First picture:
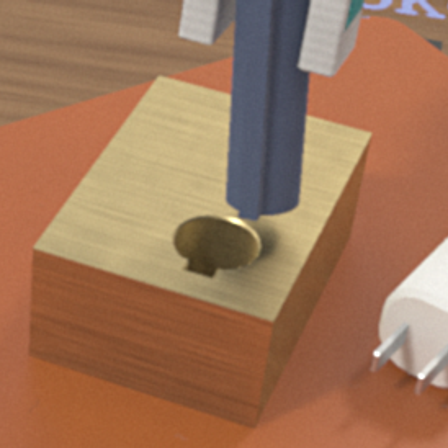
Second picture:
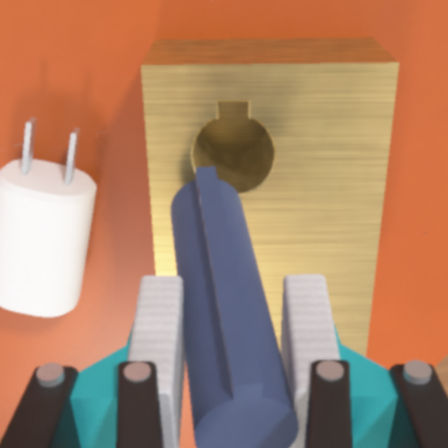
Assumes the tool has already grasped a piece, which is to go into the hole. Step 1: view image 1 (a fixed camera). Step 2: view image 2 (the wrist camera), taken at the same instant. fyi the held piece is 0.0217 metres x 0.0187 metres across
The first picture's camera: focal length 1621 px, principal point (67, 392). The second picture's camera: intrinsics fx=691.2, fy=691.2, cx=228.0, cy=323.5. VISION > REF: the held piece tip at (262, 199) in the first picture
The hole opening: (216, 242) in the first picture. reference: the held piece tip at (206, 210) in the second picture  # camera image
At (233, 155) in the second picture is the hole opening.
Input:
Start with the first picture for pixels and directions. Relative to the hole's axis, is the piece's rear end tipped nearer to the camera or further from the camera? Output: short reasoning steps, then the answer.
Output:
If it were straight, the piece would be seen about 54° from end-on
It's seen about 64° from end-on
Its rear end leans 64 - 54 = 10° further from the camera, so its leading end points nearer to the camera
=> further
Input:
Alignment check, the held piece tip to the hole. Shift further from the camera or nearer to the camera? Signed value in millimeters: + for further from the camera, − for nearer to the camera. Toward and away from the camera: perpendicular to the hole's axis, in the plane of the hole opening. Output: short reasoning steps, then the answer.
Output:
The first picture: leading end at (262, 199), hole at (216, 242)
The second picture: leading end at (206, 210), hole at (233, 155)
Let g be the gap along the axis, d the offset away from the first picture's camera, and s the offset to the right in the first picture
s ≈ 9.8 mm
In the first picture it looks 12.1 mm out along the axis: 0.79 g + 0.61 d - 0.01 s = 12.1
In the second picture it looks 13.6 mm out along the axis: 0.31 g + 0.93 d + 0.22 s = 13.6
Solving: g = 8.0 mm, d = 9.6 mm
=> -9.6
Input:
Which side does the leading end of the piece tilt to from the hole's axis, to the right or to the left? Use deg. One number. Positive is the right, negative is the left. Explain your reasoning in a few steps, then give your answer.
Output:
Leading end at (262, 199)
50 mm back along its center line: (275, 6)
If it were straight, that would be at (290, 24)
The difference has a component of 17.0 px to the left
At about 4.32 px/mm, that's 17.0 / 4.32 = 3.9 mm
Its rear end leans asin(3.9 / 50) = 4° that way, so its leading end points to the right
=> +4
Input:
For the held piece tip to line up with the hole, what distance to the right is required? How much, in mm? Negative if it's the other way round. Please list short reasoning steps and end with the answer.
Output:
Leading end at (262, 199), hole at (216, 242)
Gap along the axis ≈ 7.9 mm
Pushed straight in, it lands at (258, 224)
Its miss has a component of 39.0 px to the right
Scale that way ≈ 3.97 px/mm
Offset = 39.0 / 3.97 = 9.8 mm
=> -9.8
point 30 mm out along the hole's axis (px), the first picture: (230, 143)
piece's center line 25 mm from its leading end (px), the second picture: (216, 265)
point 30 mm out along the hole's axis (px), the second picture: (234, 198)
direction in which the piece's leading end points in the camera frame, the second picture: [-0.12, -0.64, 0.76]
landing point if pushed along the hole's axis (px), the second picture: (207, 198)
